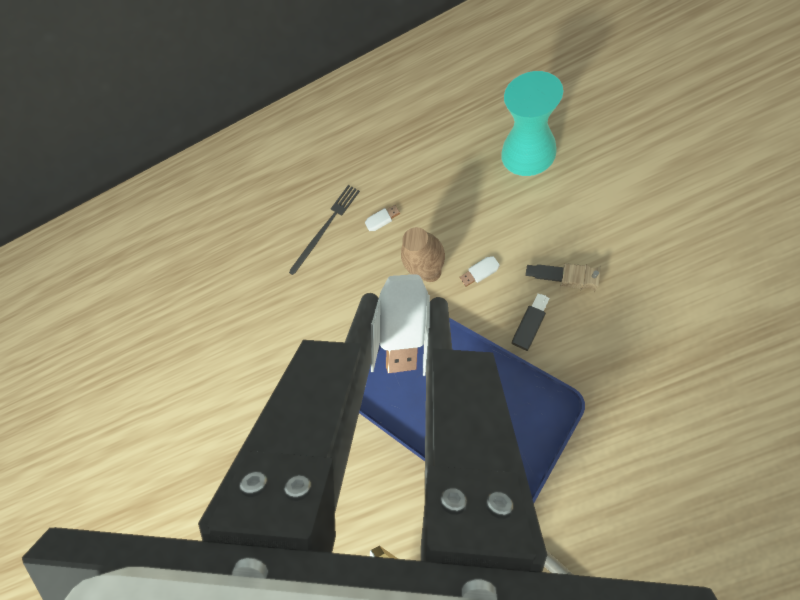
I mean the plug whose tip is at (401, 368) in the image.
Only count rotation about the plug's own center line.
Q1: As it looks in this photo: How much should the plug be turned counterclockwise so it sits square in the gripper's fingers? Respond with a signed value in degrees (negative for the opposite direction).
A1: -18
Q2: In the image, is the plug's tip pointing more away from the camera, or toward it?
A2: away
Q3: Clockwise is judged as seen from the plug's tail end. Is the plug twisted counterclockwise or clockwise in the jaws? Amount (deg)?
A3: 18 degrees counterclockwise
